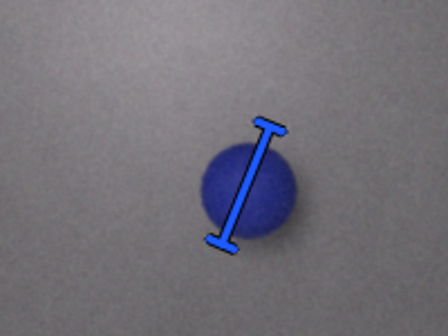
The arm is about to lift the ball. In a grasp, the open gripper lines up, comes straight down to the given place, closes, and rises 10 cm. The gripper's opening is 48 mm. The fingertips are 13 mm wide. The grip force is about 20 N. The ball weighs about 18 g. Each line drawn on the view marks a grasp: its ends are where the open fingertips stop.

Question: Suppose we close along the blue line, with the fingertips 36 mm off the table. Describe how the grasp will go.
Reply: It slips out of the fingers as they lift.
